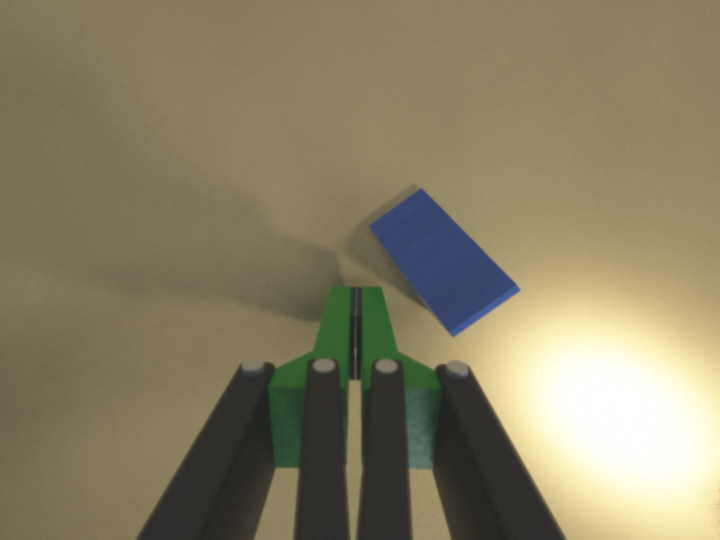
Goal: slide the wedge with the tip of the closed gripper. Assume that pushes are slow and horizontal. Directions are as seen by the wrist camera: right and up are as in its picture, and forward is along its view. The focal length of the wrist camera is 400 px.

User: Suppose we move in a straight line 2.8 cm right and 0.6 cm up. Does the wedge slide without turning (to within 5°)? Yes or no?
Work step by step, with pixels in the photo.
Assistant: The push goes from [355, 317] to [440, 297].
In the photo, it goes mostly right.
The center of mass is at [440, 266].
The push's line passes below the center of mass.
Pushing right, below the center of mass, turns it counterclockwise.
Answer: No
